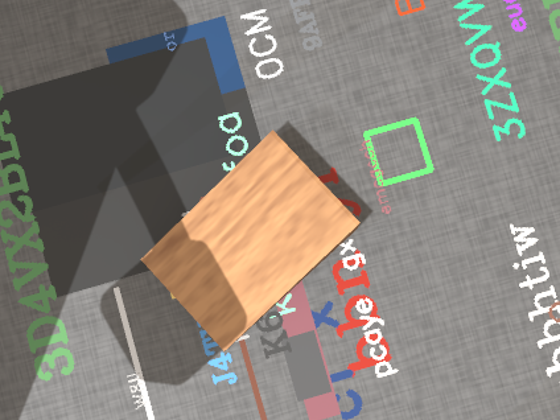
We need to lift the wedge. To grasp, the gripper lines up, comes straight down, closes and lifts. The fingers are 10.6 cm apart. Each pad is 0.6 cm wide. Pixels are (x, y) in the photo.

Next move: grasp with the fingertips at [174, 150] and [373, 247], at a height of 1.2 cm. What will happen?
It's held firmly, and lifts cleanly.
